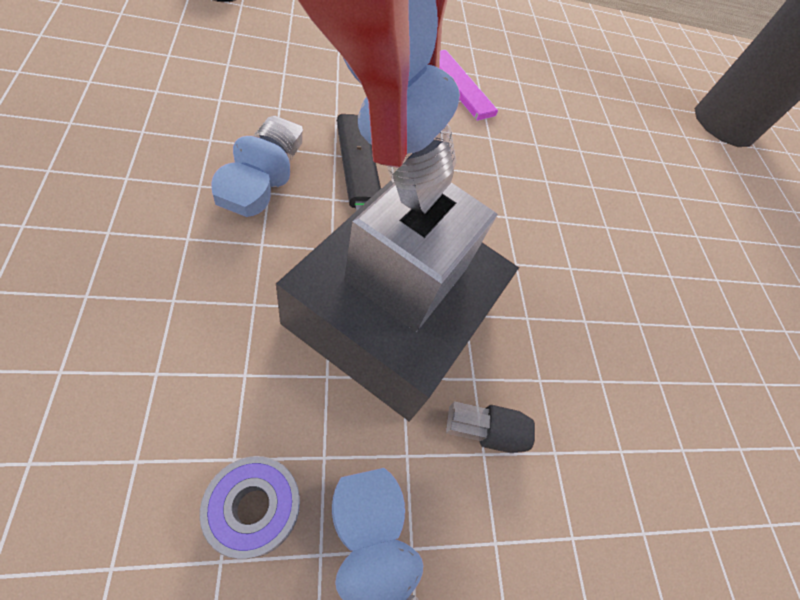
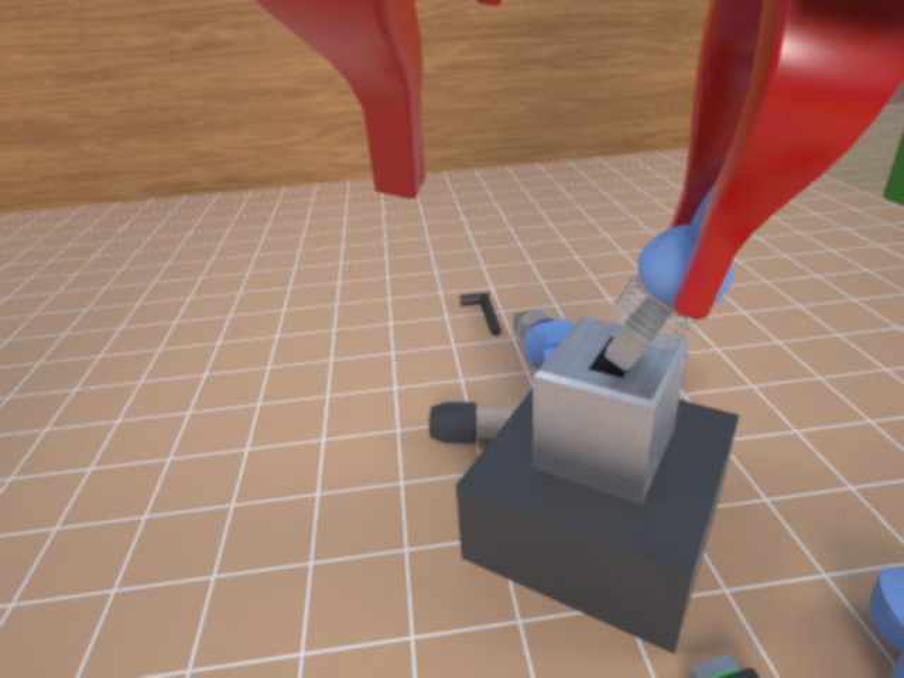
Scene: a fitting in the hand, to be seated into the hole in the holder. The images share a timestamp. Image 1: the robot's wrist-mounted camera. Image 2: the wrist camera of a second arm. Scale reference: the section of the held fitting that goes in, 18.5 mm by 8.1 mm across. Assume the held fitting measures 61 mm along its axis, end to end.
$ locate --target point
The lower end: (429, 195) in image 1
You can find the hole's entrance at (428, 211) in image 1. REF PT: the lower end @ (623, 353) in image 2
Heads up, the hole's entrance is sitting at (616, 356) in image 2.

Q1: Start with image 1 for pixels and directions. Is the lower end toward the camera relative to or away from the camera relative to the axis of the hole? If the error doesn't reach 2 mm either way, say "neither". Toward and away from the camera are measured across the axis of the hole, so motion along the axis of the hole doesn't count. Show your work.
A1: Image 1: lower end at (429, 195), hole at (428, 211)
Image 2: lower end at (623, 353), hole at (616, 356)
Let g be the gap along the axis, d the offset away from image 1's camera, and s the offset to the right in image 1
s ≈ -1.5 mm
In image 1 it looks 4.8 mm out along the axis: 0.69 g + 0.72 d + 0.01 s = 4.8
In image 2 it looks 0.8 mm out along the axis: 0.85 g - 0.53 d - 0.03 s = 0.8
Solving: g = 3.2 mm, d = 3.7 mm
Answer: Away
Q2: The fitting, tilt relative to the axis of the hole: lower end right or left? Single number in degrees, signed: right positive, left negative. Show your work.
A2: Lower end at (429, 195)
30 mm back along its center line: (408, 108)
If it were straight, that would be at (458, 116)
The difference has a component of 49.8 px left
At about 3.77 px/mm, that's 49.8 / 3.77 = 13.2 mm
Its rear end leans asin(13.2 / 30) = 26° that way, so its lower end points right
Answer: 26
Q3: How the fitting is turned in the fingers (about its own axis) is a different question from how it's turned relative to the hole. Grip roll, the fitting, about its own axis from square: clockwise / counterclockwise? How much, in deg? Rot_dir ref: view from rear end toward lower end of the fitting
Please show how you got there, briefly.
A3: Across its lower end, its midline runs from (421, 193) to (438, 198)
Square in the fingers, that would run from (420, 195) to (439, 195)
So it's rolled about 20° clockwise
Answer: Clockwise, 20 degrees
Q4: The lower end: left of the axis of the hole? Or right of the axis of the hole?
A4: Left
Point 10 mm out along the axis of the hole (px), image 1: (437, 189)
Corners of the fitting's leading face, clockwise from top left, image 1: (434, 179), (450, 183), (424, 213), (408, 208)
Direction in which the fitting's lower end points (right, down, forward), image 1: [0.23, 0.57, 0.79]
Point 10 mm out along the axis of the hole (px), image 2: (619, 325)
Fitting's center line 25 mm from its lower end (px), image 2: (674, 283)
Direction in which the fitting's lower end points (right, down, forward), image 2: [-0.37, 0.74, 0.55]
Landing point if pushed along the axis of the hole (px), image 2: (622, 363)
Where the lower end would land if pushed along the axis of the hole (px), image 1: (427, 202)
